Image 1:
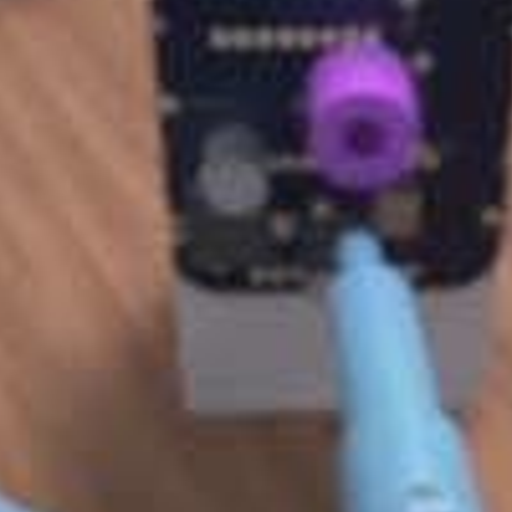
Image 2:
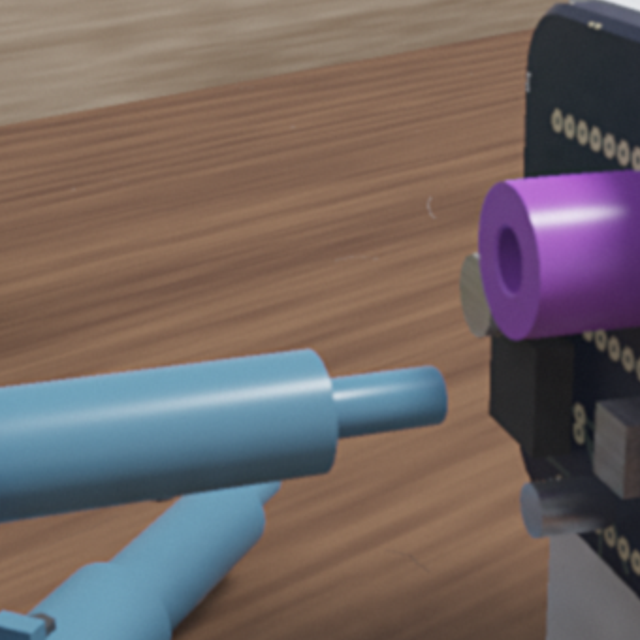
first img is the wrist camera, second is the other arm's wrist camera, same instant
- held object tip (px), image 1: [355, 248]
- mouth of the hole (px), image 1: [364, 140]
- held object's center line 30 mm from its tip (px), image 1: [393, 425]
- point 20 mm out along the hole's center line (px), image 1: [375, 248]
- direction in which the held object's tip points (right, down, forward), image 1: [-0.12, -0.69, 0.71]
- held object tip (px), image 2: [436, 395]
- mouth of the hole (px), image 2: [507, 260]
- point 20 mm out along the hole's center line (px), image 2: [245, 286]
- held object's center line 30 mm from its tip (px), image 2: [43, 449]
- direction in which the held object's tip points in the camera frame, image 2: [0.95, -0.10, 0.30]
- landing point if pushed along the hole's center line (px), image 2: [499, 387]
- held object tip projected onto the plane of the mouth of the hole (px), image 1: [353, 222]
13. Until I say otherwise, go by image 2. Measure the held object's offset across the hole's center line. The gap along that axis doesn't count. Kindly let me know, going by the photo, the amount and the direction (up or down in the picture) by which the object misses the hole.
Down, 9.4 mm
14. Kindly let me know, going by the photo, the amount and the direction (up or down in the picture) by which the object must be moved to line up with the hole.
Up, 9.4 mm
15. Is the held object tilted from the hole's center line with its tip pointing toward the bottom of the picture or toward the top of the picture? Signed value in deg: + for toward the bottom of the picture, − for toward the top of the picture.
-1
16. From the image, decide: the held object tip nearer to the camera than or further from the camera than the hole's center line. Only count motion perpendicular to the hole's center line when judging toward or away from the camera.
further
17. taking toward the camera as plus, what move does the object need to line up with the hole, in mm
+4.8 mm
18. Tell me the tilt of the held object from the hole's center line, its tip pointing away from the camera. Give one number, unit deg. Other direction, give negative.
4
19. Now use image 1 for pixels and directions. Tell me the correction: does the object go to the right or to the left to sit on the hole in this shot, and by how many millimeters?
To the right, 2.0 millimeters
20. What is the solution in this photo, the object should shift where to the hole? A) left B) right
B
